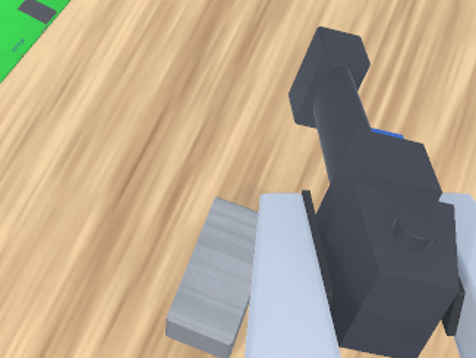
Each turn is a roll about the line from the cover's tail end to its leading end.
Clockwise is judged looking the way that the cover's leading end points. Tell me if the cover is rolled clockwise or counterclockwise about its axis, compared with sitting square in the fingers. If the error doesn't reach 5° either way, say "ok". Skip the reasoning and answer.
clockwise
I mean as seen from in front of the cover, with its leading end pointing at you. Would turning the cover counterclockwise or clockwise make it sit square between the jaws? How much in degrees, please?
16° clockwise
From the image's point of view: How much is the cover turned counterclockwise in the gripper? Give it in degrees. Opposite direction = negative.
-16
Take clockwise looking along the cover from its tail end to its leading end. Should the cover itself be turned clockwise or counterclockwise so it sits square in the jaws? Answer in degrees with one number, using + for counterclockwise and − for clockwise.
16
